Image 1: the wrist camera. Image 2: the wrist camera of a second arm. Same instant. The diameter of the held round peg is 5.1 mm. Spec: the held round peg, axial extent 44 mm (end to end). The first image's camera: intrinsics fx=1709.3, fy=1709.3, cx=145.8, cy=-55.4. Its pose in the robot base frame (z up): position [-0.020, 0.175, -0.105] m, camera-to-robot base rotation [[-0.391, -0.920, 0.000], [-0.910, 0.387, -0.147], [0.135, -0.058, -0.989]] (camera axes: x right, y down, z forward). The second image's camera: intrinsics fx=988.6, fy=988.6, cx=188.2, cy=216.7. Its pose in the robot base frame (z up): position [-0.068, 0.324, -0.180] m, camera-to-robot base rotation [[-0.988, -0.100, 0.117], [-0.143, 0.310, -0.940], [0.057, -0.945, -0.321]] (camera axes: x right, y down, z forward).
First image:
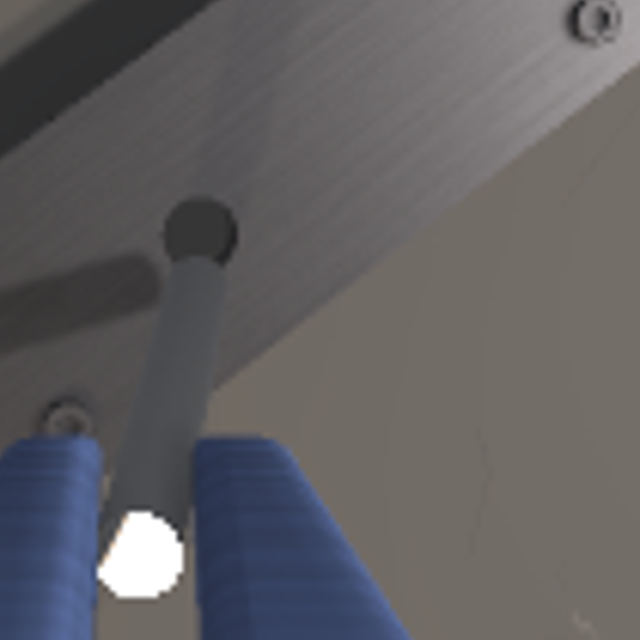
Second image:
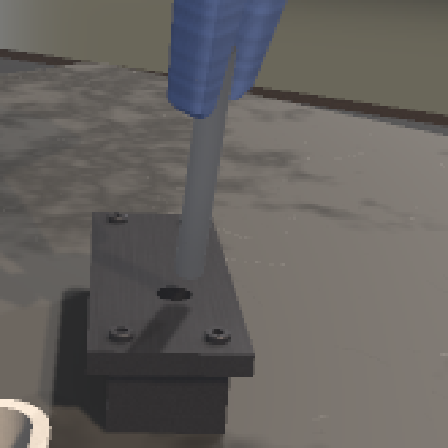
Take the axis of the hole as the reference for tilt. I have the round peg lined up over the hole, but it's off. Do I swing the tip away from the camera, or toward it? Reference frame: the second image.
Toward the camera.
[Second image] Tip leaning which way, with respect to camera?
Away from the camera.
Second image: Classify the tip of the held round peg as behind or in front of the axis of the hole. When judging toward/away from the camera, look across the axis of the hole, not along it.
in front
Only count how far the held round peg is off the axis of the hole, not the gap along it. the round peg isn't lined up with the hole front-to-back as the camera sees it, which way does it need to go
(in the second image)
back, away from the camera
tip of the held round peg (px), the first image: x=197, y=286
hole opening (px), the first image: x=200, y=235
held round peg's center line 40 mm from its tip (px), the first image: x=144, y=519
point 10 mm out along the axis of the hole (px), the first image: x=221, y=248
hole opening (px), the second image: x=174, y=293
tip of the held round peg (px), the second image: x=188, y=269
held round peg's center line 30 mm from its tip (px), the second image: x=208, y=126
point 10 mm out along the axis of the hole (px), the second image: x=177, y=242
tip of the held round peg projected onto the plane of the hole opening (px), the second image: x=186, y=300
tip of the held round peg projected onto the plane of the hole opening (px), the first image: x=185, y=276
